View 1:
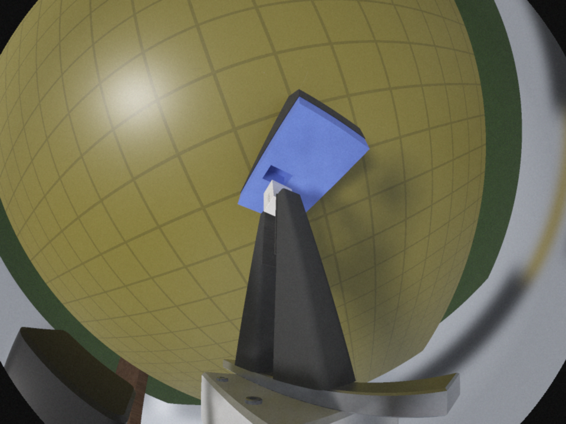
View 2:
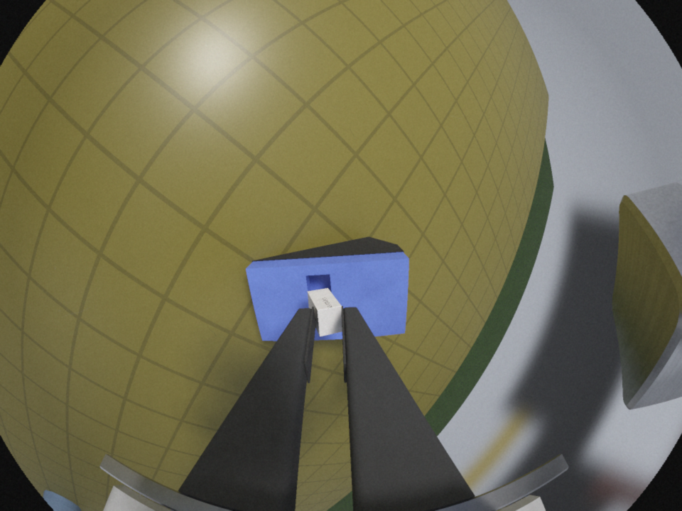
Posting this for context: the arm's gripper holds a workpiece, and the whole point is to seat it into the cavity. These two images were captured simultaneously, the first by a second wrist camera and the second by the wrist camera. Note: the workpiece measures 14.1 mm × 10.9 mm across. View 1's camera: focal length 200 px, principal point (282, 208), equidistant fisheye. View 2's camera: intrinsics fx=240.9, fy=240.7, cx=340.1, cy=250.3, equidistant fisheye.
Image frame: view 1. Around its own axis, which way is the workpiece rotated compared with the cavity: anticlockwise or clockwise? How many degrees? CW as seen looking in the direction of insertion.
2° clockwise

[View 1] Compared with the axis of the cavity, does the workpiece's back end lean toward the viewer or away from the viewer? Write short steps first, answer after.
If it were straight, the workpiece would be seen about 44° from end-on
It's seen about 28° from end-on
Its back end leans 44 - 28 = 16° toward the viewer, so its leading end points away from the viewer
Final answer: toward

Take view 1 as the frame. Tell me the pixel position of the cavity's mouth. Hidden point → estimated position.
(277, 176)

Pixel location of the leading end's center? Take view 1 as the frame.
(277, 191)

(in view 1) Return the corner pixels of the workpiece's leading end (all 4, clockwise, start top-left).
(272, 179), (291, 189), (282, 202), (263, 193)

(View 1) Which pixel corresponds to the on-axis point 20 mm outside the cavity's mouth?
(274, 197)

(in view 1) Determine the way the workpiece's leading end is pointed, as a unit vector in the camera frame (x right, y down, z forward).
[-0.08, -0.54, 0.84]

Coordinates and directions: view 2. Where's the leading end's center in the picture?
(318, 301)

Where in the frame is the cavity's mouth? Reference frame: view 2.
(319, 288)

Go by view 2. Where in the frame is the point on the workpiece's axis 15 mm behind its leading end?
(326, 315)

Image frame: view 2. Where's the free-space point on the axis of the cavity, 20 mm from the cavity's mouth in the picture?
(316, 305)

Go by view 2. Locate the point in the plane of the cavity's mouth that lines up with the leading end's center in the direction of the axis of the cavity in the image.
(320, 290)

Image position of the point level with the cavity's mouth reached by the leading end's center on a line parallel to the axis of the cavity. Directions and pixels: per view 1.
(279, 177)
